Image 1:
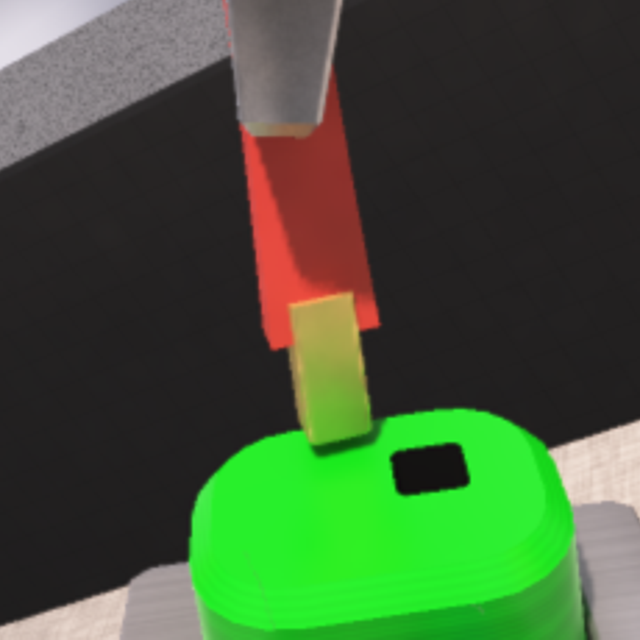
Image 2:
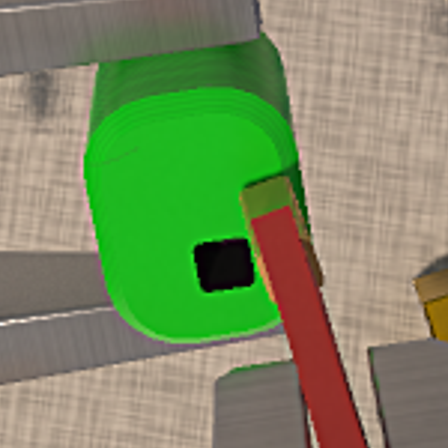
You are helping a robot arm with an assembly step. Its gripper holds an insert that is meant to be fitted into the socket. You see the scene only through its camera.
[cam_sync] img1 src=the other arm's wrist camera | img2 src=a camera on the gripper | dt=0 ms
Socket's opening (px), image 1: (429, 468)
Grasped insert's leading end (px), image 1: (335, 424)
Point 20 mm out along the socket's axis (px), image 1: (394, 207)
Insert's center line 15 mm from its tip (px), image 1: (306, 230)
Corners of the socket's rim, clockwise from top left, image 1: (388, 451), (460, 440), (472, 486), (396, 498)
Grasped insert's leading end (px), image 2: (270, 203)
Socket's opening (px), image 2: (224, 264)
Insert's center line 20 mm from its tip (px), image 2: (312, 342)
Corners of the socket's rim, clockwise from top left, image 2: (191, 244), (248, 235), (257, 285), (200, 293)
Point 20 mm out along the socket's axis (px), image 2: (232, 415)
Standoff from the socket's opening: 1.1 mm
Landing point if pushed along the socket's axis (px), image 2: (269, 197)
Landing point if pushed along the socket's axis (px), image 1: (337, 437)
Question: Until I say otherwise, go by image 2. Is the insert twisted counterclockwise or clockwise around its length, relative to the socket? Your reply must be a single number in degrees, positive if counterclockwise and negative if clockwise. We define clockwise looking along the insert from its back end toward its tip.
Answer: 10
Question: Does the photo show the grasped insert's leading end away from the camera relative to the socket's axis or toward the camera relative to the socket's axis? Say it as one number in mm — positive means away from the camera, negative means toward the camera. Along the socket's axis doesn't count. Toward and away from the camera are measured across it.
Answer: -6.6
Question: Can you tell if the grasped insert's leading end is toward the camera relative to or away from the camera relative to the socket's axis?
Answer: Toward
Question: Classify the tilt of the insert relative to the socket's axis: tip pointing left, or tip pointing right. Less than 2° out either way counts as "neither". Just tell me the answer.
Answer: Left
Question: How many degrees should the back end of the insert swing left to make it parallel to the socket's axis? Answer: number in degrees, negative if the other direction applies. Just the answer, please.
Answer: 6
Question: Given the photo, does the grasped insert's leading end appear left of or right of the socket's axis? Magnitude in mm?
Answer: 4.6 mm right
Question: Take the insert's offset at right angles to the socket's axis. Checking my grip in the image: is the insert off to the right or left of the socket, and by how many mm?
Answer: Right, 4.6 mm
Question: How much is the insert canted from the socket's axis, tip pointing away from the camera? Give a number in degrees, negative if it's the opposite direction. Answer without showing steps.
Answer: 0
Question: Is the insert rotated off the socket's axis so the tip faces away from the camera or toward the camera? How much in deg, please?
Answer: 0°
